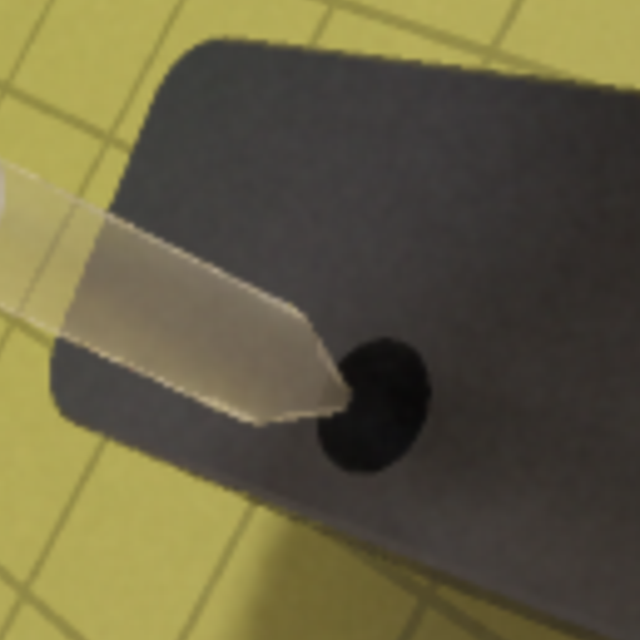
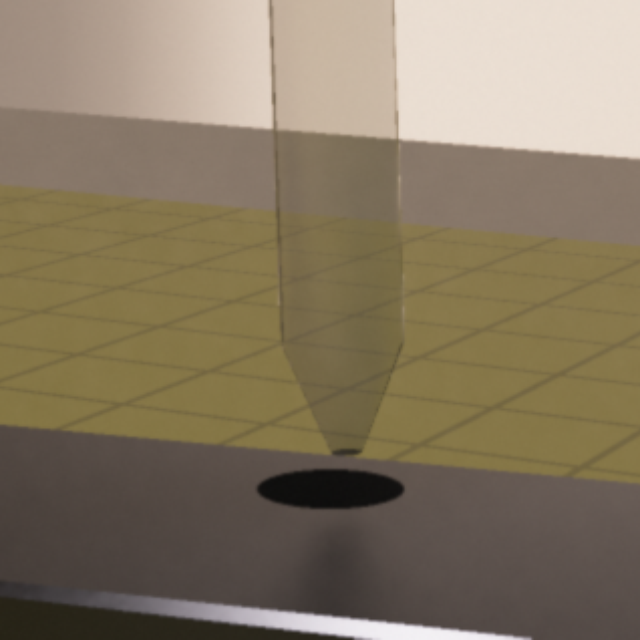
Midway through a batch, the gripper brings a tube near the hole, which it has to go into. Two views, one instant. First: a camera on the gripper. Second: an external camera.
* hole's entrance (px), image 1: (372, 405)
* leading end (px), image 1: (337, 398)
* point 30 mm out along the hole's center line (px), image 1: (140, 292)
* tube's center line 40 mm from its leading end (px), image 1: (28, 247)
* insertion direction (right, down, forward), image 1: [0.78, 0.39, 0.49]
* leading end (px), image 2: (346, 452)
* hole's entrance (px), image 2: (330, 488)
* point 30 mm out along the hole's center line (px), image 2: (333, 148)
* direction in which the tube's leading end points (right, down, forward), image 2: [0.03, 1.00, 0.09]
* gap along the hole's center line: 3.2 mm
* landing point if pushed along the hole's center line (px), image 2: (346, 487)
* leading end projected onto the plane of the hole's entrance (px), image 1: (360, 409)
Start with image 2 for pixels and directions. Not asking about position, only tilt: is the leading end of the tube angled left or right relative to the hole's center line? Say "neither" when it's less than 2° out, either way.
right
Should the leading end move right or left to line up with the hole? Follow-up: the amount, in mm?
left, 1.4 mm
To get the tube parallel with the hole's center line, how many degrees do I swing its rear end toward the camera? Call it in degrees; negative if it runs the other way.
1
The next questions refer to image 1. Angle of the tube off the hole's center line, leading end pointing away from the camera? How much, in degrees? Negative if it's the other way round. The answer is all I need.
3
